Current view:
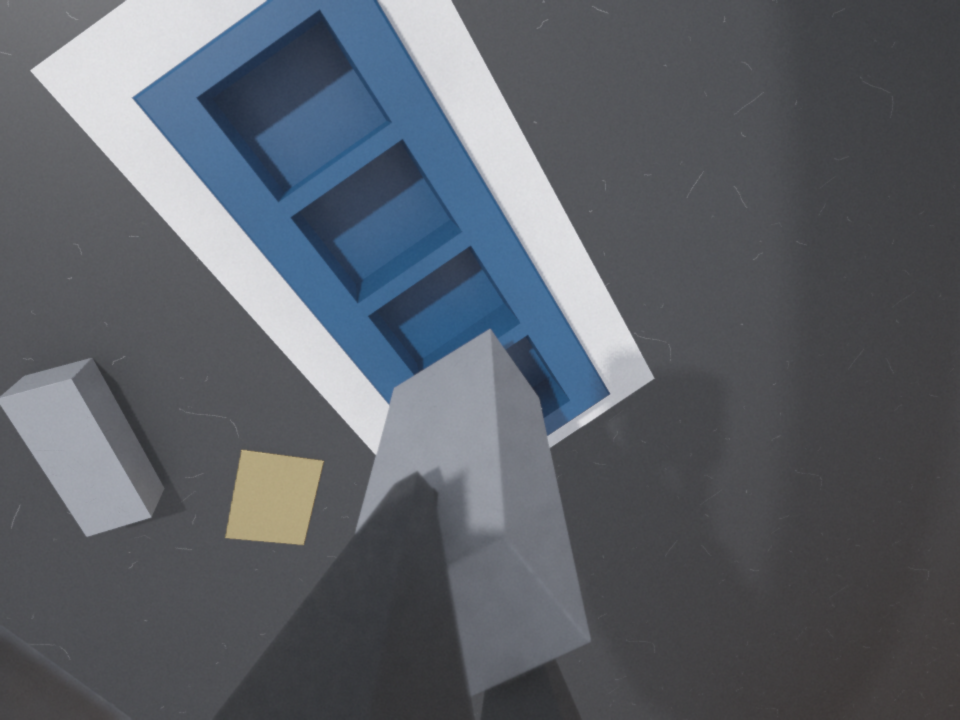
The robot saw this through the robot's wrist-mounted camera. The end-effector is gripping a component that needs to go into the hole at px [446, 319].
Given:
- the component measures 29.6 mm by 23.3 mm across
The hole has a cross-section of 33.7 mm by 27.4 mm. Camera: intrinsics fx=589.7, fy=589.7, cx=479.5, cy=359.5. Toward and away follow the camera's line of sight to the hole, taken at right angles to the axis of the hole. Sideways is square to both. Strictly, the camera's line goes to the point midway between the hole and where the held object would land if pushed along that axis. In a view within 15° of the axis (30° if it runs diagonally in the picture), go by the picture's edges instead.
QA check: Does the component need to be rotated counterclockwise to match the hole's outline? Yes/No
No
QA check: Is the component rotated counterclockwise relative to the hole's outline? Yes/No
Yes
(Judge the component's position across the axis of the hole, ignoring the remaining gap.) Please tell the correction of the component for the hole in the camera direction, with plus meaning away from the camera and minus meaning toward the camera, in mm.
-13 mm
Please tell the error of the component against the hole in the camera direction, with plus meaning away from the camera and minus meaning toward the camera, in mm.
+13 mm
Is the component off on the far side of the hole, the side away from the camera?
Yes
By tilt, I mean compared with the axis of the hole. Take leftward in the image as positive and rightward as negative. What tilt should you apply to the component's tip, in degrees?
11°
